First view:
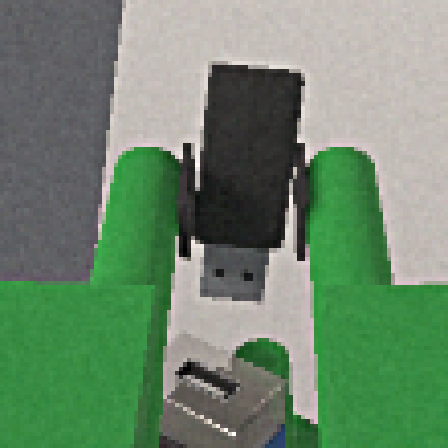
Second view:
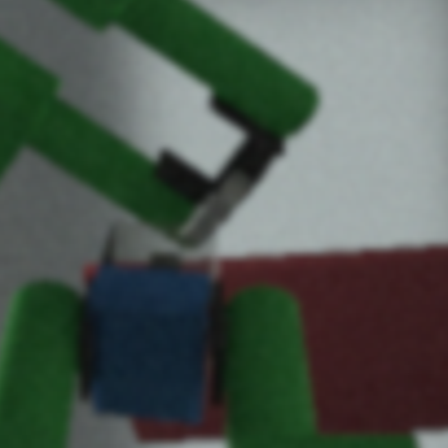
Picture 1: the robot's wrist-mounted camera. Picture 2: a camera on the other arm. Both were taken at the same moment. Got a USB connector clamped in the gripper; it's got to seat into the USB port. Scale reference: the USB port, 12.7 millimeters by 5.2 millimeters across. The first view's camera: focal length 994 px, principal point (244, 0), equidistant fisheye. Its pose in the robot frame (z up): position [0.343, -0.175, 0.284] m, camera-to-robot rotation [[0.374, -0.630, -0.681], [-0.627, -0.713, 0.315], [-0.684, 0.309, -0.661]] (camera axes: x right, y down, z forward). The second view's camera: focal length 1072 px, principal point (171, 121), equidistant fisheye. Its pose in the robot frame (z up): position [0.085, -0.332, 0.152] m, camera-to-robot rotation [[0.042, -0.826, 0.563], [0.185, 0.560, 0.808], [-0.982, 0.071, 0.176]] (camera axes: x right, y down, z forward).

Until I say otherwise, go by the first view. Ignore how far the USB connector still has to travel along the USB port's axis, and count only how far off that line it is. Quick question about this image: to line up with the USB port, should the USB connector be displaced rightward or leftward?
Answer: It should be displaced leftward.
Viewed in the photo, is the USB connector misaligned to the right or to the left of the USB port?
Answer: Right
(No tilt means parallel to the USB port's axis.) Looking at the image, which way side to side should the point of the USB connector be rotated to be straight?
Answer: Right
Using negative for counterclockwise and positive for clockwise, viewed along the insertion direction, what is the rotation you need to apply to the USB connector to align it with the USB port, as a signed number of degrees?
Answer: +33.2°
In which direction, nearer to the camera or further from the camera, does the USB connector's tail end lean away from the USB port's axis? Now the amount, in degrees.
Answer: 11.0° further
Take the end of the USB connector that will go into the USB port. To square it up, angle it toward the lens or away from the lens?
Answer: Away from the lens
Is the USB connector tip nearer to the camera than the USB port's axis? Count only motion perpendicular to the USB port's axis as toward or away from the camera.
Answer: no
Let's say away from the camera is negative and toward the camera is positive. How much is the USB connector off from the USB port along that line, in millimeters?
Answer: -3.4 mm
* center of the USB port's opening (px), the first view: (208, 380)
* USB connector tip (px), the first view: (230, 294)
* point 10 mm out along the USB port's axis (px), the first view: (206, 345)
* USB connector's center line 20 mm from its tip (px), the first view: (241, 200)
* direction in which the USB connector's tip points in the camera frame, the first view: [-0.11, 0.97, 0.24]
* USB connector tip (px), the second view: (208, 220)
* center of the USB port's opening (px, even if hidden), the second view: (165, 284)
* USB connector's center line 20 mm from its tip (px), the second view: (238, 176)
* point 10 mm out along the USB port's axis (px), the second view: (171, 254)
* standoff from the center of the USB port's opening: 20.0 mm
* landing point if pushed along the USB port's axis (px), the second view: (197, 277)
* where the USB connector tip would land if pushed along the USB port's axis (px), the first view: (232, 367)
